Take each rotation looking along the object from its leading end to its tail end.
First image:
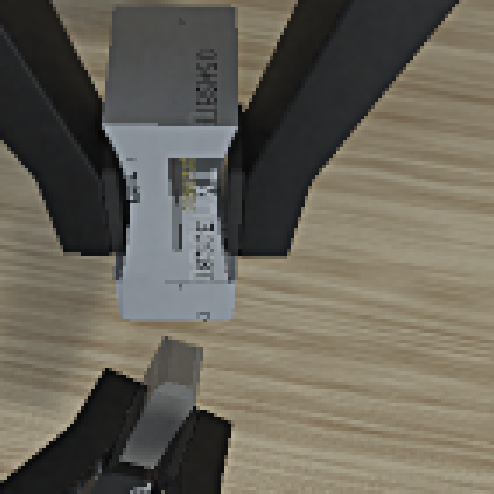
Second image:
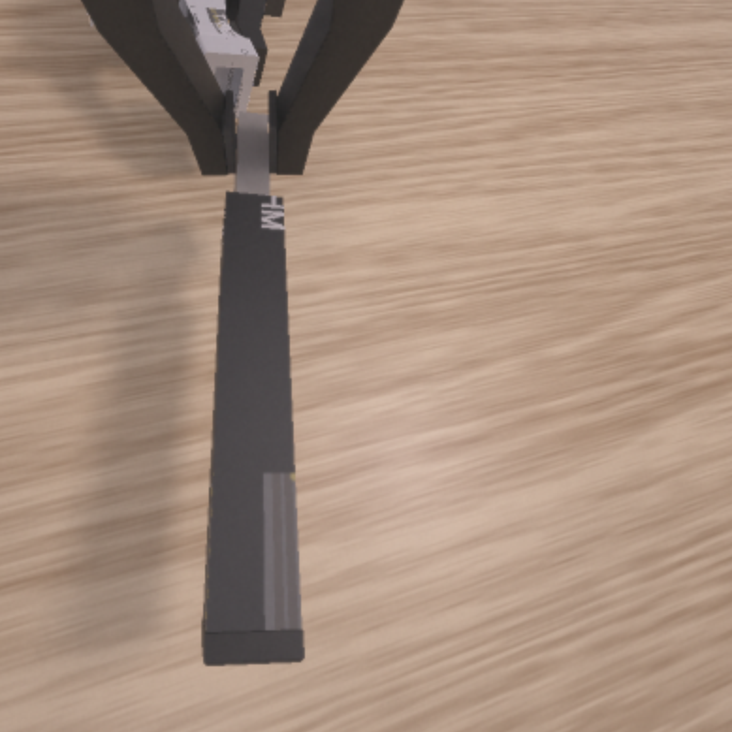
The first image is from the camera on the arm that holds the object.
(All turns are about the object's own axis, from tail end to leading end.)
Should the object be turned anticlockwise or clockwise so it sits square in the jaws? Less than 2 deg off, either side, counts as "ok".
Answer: ok
